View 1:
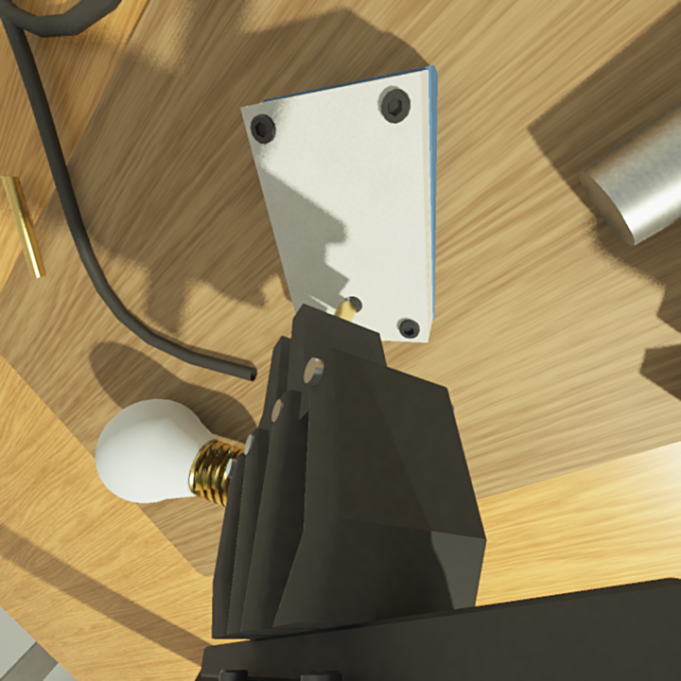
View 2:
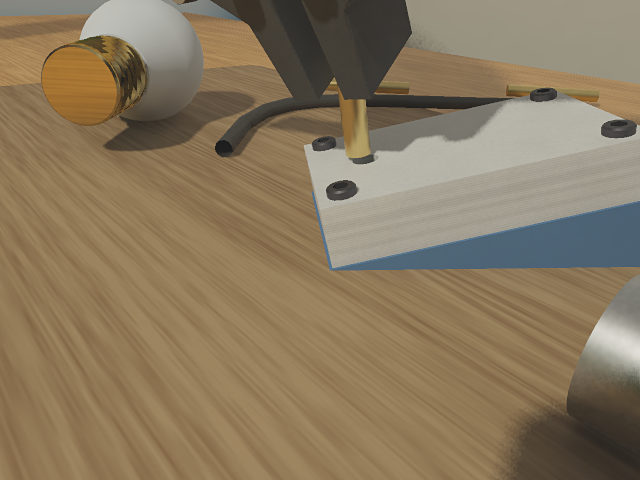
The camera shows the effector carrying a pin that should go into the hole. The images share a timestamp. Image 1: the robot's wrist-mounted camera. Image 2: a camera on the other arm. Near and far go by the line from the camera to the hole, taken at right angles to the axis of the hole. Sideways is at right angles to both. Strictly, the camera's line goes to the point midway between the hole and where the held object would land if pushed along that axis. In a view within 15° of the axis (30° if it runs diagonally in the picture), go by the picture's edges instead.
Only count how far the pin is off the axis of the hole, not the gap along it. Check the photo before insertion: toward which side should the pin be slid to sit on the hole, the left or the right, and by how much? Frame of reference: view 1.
The right, 1.0 mm
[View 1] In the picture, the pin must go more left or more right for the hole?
More right
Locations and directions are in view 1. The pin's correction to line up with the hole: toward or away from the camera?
Toward
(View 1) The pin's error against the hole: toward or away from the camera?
Away
